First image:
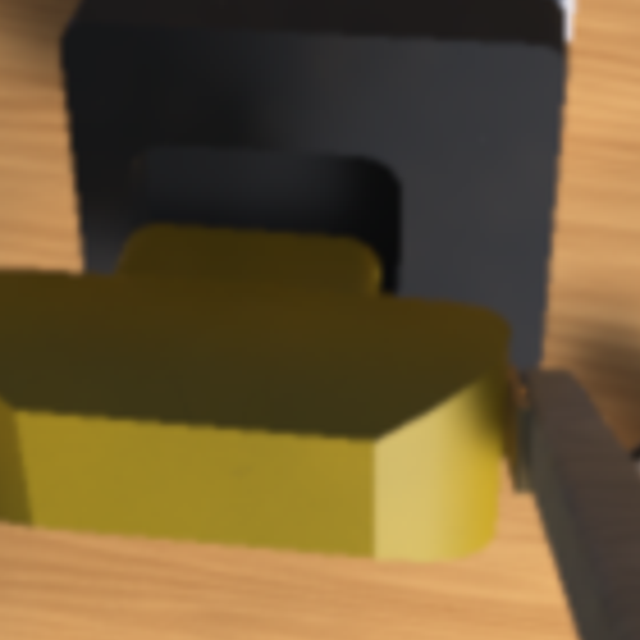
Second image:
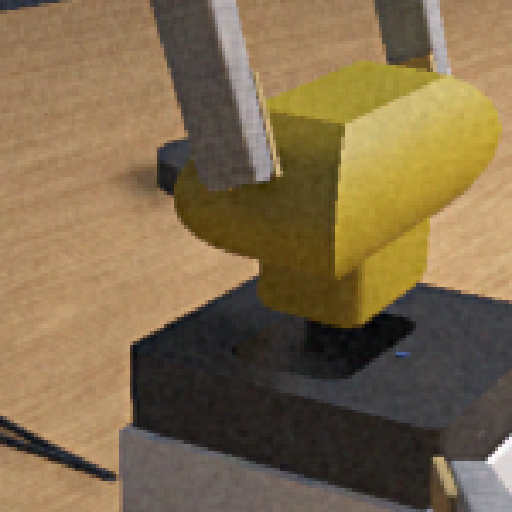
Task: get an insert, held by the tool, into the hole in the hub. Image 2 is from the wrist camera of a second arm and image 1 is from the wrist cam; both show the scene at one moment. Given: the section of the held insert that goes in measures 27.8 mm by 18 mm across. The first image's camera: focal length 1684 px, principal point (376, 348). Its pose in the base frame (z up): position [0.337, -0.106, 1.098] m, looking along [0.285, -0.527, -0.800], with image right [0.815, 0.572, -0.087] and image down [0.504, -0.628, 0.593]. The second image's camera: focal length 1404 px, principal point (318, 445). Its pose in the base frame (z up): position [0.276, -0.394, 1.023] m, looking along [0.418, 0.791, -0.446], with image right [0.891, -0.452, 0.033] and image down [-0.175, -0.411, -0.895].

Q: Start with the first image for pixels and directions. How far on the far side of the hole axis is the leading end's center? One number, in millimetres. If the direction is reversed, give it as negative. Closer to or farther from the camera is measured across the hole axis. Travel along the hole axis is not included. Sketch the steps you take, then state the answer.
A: The first image: leading end at (255, 294), hole at (266, 231)
The second image: leading end at (344, 289), hole at (327, 338)
Let g be the gap along the axis, d the offset away from the first image's camera, and s the offset to the right in the first image
s ≈ 0.6 mm
In the first image it looks 7.2 mm out along the axis: 0.55 g + 0.83 d = 7.2
In the second image it looks 7.7 mm out along the axis: 0.93 g - 0.25 d + 0.28 s = 7.7
Solving: g = 8.9 mm, d = 2.8 mm
Answer: 2.8
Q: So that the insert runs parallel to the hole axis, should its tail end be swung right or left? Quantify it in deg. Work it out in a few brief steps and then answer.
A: Leading end at (255, 294)
30 mm back along its center line: (202, 473)
If it were straight, that would be at (211, 469)
The difference has a component of 7.5 px left
At about 10.29 px/mm, that's 7.5 / 10.29 = 0.7 mm
Its tail end leans asin(0.7 / 30) = 1° that way, so its leading end points right
Answer: Right, 1°
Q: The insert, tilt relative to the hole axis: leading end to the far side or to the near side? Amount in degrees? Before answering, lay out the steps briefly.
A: If it were straight, the insert would be seen about 36° from end-on
It's seen about 37° from end-on
Its tail end leans 37 - 36 = 1° to the far side, so its leading end points to the near side
Answer: Near side, 1°
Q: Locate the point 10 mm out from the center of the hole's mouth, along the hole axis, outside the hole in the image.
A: (254, 280)
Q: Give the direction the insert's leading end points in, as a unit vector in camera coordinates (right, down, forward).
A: [0.12, -0.61, 0.79]
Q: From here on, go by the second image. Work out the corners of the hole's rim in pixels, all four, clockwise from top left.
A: (220, 355), (315, 297), (426, 322), (340, 385)
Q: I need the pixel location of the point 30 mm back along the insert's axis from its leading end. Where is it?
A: (353, 102)
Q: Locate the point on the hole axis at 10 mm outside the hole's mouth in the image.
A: (329, 279)
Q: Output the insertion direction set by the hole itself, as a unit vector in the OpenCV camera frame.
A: [-0.03, 0.89, 0.45]
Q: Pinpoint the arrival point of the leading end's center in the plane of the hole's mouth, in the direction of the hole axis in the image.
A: (341, 341)
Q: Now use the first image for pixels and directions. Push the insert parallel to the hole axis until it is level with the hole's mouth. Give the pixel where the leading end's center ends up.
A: (266, 251)
